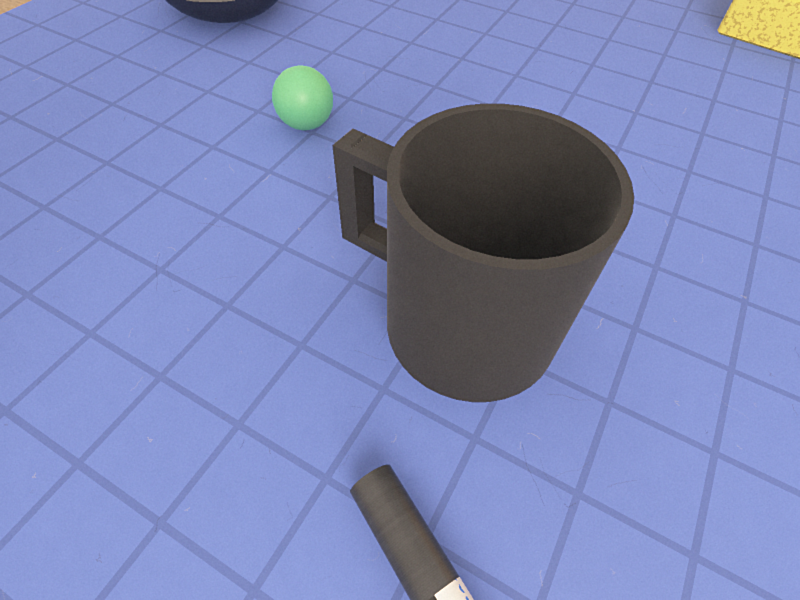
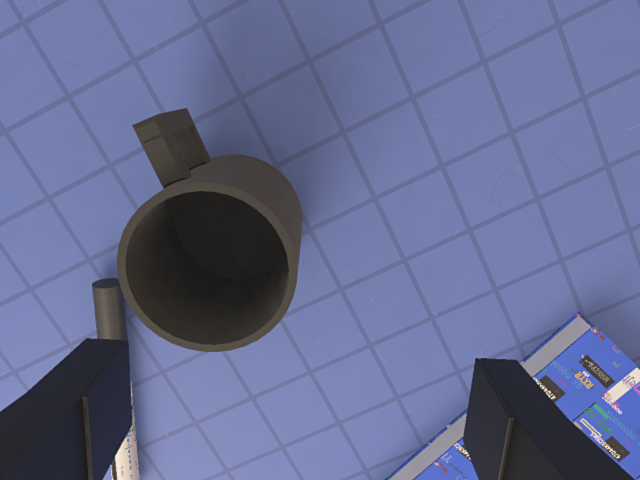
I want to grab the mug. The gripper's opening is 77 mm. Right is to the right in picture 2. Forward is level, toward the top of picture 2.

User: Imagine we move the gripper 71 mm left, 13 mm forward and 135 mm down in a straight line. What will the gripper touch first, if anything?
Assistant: The mug
